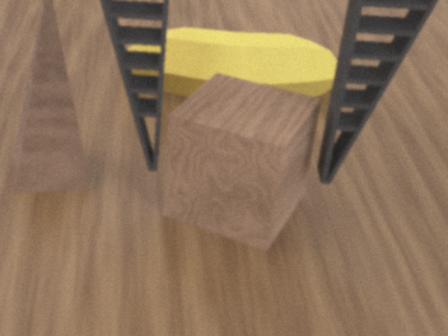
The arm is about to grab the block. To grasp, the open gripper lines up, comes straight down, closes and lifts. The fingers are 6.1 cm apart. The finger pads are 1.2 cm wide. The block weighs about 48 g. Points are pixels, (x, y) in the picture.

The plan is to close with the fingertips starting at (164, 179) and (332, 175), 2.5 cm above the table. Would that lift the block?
No
